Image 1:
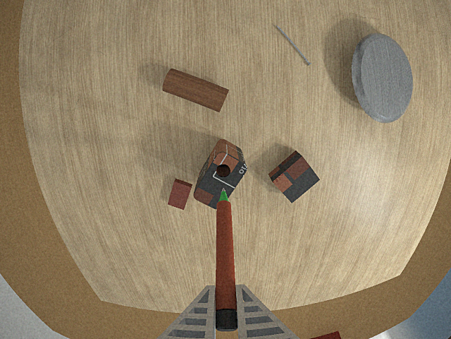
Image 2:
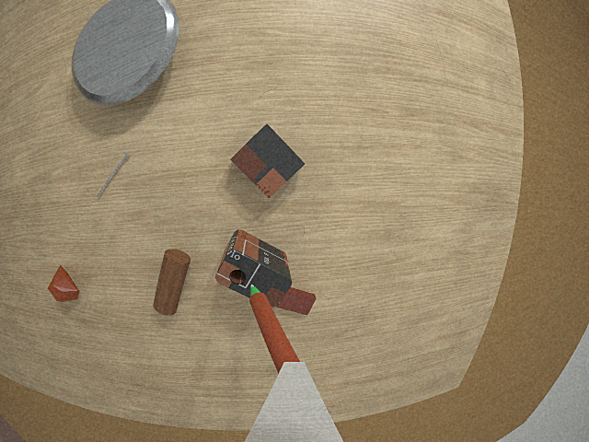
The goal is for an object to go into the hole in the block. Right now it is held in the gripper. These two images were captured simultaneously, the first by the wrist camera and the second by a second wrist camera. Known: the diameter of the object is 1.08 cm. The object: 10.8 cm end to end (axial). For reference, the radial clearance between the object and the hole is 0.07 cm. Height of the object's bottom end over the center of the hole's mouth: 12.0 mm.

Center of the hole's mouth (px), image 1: (223, 170)
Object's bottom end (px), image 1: (223, 188)
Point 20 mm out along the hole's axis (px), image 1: (223, 180)
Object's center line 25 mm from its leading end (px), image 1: (223, 210)
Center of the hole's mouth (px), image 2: (237, 277)
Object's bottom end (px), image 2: (251, 285)
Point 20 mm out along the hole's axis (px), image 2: (235, 291)
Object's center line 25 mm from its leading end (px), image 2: (260, 304)
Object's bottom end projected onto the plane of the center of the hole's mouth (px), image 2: (252, 276)
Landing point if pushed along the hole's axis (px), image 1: (223, 182)
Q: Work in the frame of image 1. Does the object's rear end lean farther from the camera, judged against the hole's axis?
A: Yes
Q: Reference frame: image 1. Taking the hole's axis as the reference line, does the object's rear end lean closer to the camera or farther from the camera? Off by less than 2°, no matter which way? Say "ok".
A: Farther
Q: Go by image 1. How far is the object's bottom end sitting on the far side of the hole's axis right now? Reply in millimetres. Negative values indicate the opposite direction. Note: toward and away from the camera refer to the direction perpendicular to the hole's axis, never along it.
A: 10.6
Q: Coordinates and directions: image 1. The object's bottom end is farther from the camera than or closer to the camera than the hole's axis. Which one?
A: Farther
